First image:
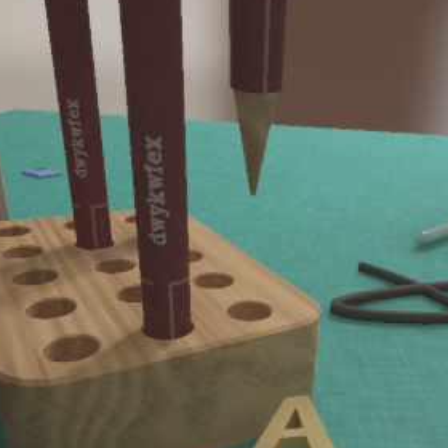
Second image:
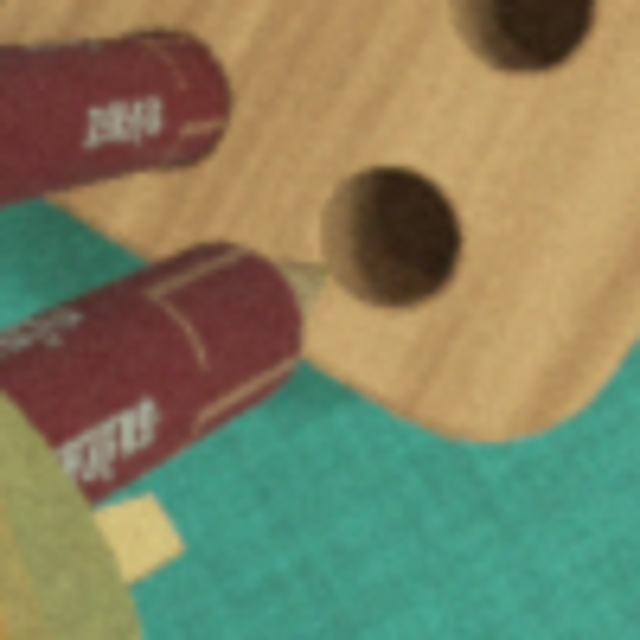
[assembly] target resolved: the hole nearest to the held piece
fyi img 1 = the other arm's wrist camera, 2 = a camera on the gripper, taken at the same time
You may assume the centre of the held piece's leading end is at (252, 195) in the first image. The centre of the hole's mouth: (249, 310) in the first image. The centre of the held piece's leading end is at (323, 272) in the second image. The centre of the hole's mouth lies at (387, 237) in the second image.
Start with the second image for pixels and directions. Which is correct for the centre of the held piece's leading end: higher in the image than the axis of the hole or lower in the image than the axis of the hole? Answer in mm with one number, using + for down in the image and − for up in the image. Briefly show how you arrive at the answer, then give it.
Leading end at (323, 272), hole at (387, 237)
Gap along the axis ≈ 29.0 mm
Pushed straight in, it lands at (388, 238)
Its miss has a component of 1.4 px down in the image
Scale that way ≈ 12.72 px/mm
Offset = 1.4 / 12.72 = 0.1 mm
=> 0.1
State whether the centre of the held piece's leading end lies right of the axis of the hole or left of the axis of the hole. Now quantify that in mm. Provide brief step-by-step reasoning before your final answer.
Leading end at (323, 272), hole at (387, 237)
Gap along the axis ≈ 29.0 mm
Pushed straight in, it lands at (388, 238)
Its miss has a component of 1.0 px right
Scale that way ≈ 12.59 px/mm
Offset = 1.0 / 12.59 = 0.1 mm
=> 0.1 mm right
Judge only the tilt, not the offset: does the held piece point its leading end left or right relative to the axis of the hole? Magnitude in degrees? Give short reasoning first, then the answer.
Leading end at (323, 272)
50 mm back along its center line: (66, 406)
If it were straight, that would be at (159, 355)
The difference has a component of 94.2 px left
At about 17.66 px/mm, that's 94.2 / 17.66 = 5.3 mm
Its rear end leans asin(5.3 / 50) = 6° that way, so its leading end points right
=> 6° right
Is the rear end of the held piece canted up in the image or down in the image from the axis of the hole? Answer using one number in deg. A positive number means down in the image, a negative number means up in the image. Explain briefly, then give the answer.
Leading end at (323, 272)
50 mm back along its center line: (66, 406)
If it were straight, that would be at (159, 355)
The difference has a component of 55.9 px down in the image
At about 18.39 px/mm, that's 55.9 / 18.39 = 3.0 mm
Its rear end leans asin(3.0 / 50) = 3° that way, so its leading end points up in the image
=> 3
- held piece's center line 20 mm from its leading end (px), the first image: (255, 101)
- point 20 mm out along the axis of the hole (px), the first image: (251, 233)
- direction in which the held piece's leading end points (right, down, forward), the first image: [-0.07, 0.81, 0.58]
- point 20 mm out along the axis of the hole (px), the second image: (344, 259)
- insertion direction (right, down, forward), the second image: [0.30, 0.07, 0.95]
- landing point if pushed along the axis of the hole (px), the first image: (249, 310)
